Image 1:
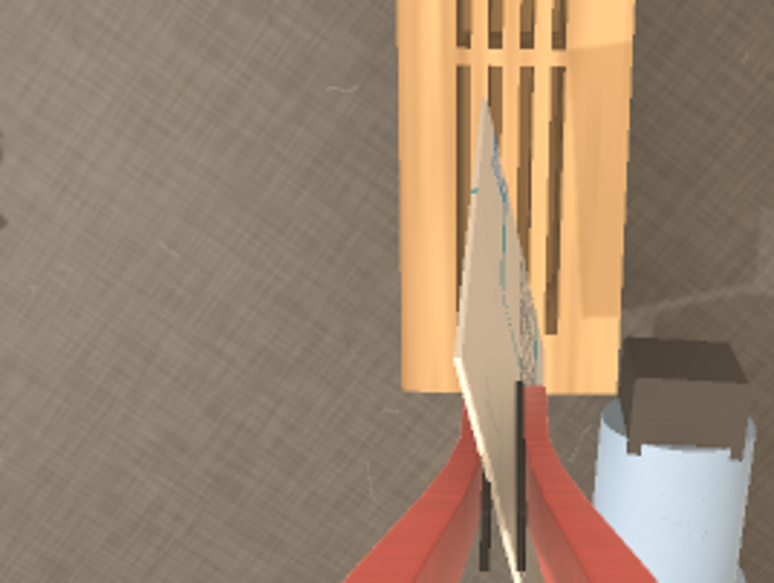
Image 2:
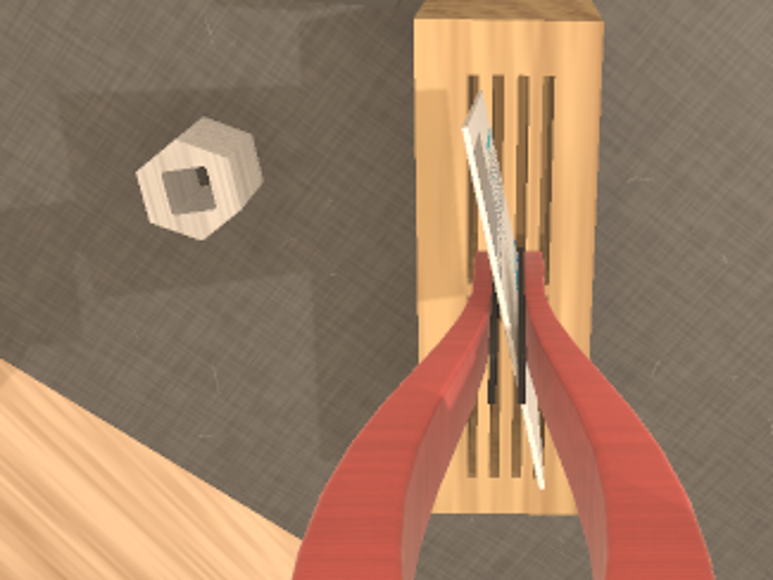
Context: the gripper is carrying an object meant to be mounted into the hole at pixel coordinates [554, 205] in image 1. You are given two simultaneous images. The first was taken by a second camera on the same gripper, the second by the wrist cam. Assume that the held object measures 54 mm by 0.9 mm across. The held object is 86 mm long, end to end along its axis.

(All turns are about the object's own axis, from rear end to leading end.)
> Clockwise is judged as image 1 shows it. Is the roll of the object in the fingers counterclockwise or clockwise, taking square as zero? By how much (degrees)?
counterclockwise, 13 degrees
